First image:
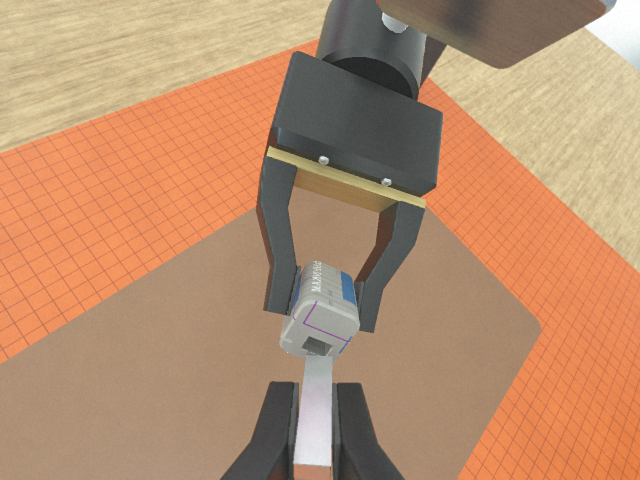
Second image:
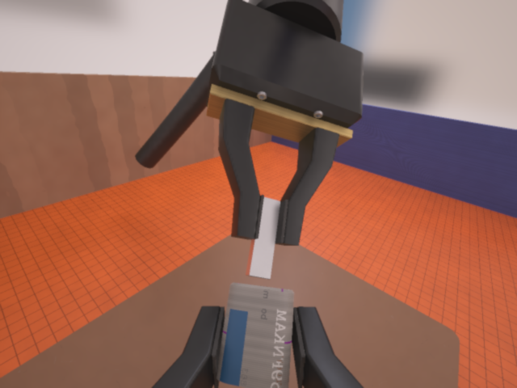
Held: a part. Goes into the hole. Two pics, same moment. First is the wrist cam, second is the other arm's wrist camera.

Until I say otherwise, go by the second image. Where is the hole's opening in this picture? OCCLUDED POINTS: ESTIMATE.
(261, 286)
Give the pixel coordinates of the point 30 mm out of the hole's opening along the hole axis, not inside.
(267, 225)
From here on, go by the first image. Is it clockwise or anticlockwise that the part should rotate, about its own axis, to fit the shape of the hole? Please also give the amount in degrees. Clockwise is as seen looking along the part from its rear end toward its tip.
26° clockwise
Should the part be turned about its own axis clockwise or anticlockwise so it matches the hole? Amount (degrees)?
26° clockwise
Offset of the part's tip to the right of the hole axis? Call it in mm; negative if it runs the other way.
1
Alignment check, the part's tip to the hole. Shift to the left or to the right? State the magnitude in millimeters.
1 mm left
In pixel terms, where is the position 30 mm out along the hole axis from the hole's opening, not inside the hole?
(314, 415)
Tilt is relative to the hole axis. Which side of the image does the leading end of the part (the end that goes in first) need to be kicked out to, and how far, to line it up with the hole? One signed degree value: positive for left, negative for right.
2°
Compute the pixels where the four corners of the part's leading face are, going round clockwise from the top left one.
(306, 354), (332, 356), (331, 368), (306, 367)
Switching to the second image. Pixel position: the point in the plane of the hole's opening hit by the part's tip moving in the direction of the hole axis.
(256, 285)
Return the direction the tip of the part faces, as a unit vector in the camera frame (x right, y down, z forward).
[-0.16, 0.92, -0.35]
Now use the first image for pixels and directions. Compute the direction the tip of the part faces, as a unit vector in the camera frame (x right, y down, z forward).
[0.05, -0.41, 0.91]
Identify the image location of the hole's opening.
(317, 347)
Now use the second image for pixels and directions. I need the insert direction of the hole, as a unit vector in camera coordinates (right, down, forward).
[-0.12, 0.93, -0.36]
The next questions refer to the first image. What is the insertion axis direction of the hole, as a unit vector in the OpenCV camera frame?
[0.02, -0.42, 0.91]
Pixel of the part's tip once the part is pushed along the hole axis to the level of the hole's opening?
(319, 354)
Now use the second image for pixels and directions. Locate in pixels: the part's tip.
(257, 277)
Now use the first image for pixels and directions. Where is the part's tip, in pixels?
(319, 361)
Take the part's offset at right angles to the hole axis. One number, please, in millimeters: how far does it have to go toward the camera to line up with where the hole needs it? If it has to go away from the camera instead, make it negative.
+4 mm
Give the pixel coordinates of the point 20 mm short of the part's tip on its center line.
(316, 405)
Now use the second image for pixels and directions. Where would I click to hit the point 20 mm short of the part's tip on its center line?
(263, 238)
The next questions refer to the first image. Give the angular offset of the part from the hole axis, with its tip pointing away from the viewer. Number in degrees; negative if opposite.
1
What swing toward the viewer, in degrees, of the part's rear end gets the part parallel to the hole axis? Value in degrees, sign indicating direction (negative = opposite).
-1
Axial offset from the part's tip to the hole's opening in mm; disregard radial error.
4 mm
